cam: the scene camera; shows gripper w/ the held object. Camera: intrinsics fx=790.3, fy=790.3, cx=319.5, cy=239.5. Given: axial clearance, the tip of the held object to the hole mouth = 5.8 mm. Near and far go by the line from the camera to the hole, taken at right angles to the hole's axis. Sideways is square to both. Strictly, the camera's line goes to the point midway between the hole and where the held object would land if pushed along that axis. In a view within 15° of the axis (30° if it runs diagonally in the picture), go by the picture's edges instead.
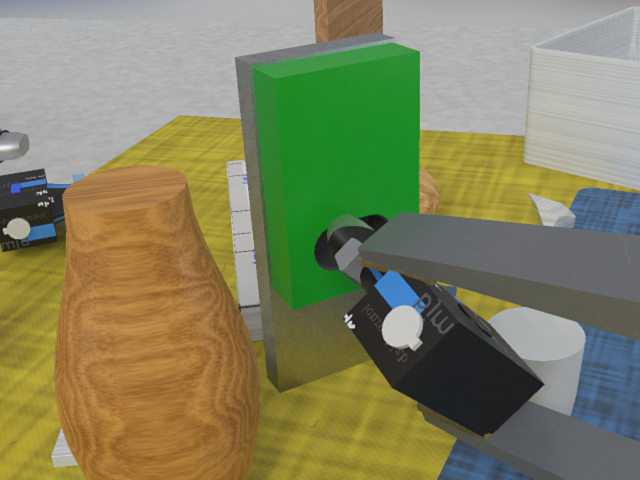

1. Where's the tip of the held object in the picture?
(351,235)
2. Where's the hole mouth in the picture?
(353,242)
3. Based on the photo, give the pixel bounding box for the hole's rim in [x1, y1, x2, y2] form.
[316, 216, 389, 267]
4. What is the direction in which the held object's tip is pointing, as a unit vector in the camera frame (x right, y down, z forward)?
[-0.42, -0.56, 0.71]
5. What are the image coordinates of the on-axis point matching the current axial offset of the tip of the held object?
(362,249)
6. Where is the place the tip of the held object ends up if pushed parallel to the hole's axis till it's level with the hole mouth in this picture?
(342,228)
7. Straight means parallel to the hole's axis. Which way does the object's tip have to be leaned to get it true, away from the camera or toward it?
Away
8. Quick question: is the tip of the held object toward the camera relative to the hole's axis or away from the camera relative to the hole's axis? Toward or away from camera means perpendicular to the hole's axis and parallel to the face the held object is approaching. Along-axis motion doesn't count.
Toward
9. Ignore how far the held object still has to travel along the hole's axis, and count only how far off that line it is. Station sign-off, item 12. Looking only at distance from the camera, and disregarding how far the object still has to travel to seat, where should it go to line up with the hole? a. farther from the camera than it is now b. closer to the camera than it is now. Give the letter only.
a
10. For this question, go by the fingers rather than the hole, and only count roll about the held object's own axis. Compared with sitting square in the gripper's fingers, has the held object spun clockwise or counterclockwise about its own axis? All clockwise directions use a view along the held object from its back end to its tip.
Counterclockwise
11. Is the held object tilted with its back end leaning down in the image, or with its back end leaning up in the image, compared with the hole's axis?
Down
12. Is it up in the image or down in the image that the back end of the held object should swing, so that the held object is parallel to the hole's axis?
Up
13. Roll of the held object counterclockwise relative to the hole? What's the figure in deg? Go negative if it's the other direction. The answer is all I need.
-46.3
